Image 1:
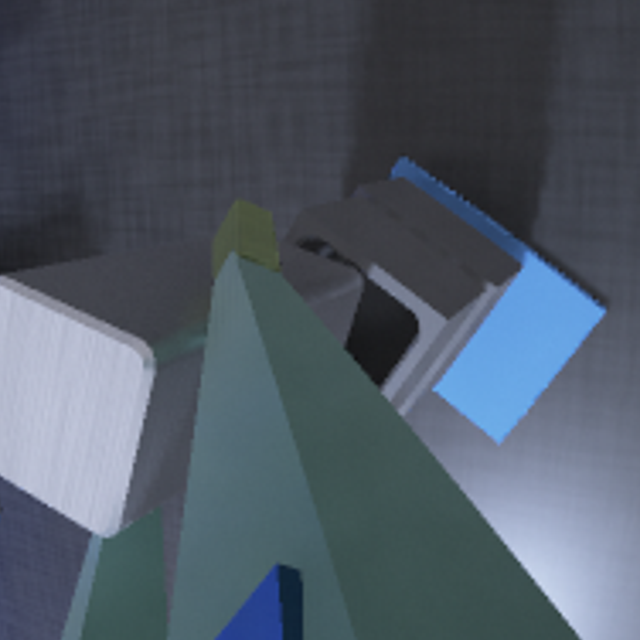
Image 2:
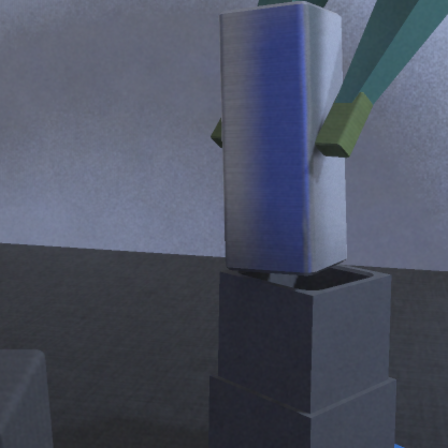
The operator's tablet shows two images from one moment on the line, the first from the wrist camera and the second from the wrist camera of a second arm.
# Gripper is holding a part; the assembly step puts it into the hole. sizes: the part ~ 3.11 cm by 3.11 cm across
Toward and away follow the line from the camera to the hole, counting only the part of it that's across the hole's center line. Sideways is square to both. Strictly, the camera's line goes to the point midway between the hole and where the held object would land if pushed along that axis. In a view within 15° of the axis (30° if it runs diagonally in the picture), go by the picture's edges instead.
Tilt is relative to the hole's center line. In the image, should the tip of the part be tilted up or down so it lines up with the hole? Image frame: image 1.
up
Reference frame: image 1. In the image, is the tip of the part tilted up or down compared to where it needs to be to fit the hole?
down
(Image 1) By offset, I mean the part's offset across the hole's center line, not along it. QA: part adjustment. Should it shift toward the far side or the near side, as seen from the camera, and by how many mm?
Near side, 5 mm
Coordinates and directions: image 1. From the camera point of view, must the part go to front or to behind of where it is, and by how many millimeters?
To front, 5 mm
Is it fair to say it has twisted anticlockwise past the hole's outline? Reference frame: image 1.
Yes
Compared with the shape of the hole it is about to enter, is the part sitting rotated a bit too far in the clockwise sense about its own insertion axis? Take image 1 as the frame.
No
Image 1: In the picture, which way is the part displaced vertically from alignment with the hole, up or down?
Up
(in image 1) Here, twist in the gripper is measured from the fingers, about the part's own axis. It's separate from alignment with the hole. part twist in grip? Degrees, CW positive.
-16°
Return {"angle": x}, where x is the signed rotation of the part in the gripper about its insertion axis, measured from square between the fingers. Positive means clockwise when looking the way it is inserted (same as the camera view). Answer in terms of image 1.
{"angle": -16}
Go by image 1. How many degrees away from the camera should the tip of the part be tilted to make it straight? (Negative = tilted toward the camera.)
-3°
